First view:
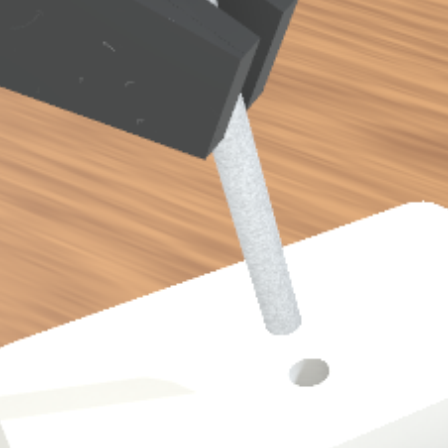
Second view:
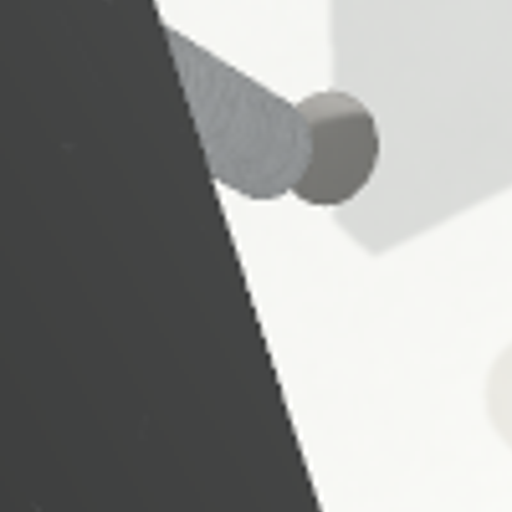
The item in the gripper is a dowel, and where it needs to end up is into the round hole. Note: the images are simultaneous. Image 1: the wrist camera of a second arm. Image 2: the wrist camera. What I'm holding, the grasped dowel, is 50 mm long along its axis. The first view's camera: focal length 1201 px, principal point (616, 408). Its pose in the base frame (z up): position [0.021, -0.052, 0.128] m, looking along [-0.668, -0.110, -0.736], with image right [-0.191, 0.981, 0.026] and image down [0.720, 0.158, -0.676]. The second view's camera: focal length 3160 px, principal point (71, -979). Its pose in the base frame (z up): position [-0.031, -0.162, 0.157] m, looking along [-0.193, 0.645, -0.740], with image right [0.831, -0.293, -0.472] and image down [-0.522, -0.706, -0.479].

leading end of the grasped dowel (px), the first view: (283, 322)
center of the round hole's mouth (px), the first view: (309, 372)
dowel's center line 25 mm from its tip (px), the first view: (236, 157)
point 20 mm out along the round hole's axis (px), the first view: (280, 250)
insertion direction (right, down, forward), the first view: [-0.03, 0.68, 0.74]
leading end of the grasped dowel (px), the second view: (265, 148)
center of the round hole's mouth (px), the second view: (327, 147)
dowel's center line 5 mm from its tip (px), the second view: (220, 121)
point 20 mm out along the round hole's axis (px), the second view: (129, 44)
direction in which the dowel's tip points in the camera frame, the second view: [0.43, 0.50, 0.75]
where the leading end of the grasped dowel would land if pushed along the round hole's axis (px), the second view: (341, 186)
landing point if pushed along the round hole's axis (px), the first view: (295, 369)

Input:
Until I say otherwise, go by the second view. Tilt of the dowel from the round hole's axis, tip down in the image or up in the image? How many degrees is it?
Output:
down, 2°

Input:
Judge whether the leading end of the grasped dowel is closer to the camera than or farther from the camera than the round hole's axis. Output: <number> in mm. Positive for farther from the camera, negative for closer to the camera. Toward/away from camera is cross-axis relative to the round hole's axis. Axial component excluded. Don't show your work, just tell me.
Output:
-1

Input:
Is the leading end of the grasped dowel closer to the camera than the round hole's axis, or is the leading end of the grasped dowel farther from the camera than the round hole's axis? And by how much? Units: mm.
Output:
closer, 1 mm

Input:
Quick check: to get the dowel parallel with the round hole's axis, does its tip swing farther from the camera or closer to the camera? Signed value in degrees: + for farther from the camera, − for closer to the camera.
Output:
-2

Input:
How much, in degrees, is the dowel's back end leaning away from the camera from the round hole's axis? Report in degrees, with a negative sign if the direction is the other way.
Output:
-2

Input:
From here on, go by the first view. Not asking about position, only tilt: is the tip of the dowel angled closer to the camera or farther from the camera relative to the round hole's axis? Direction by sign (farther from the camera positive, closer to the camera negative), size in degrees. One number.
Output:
+2

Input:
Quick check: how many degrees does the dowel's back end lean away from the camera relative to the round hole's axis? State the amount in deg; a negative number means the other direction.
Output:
-2
